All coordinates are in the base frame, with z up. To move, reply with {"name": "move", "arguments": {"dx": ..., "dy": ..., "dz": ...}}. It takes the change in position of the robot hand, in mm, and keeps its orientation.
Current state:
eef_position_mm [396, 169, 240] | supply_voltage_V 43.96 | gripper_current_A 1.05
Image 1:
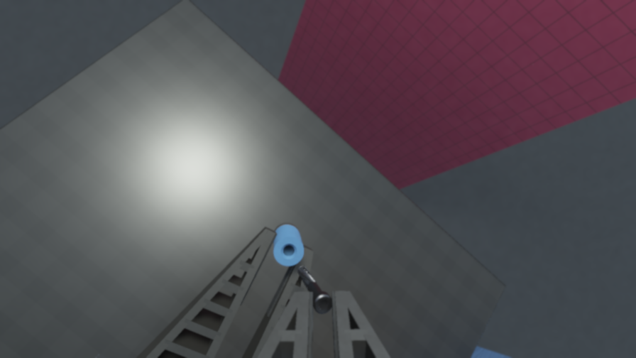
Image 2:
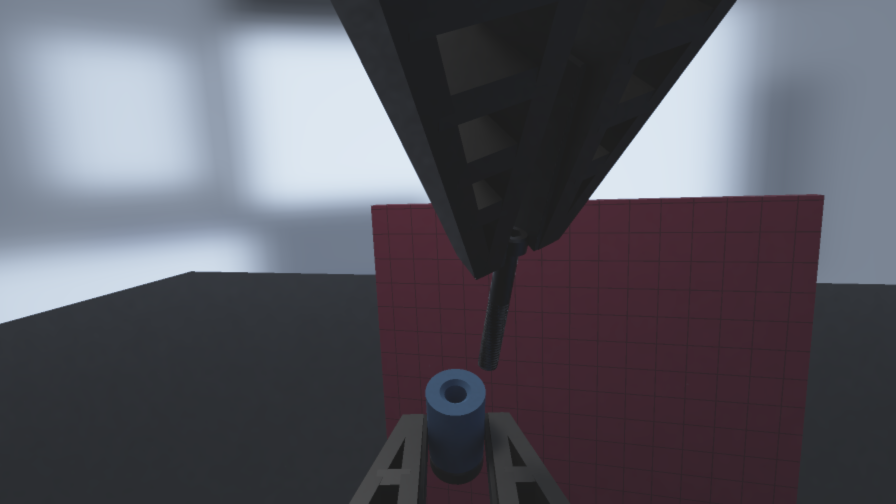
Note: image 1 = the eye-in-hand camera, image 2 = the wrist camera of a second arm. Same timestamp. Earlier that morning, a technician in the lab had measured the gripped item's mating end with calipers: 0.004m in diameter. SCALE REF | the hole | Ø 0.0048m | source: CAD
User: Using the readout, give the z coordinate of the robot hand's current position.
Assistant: 240 mm

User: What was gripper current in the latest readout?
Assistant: 1.05 A
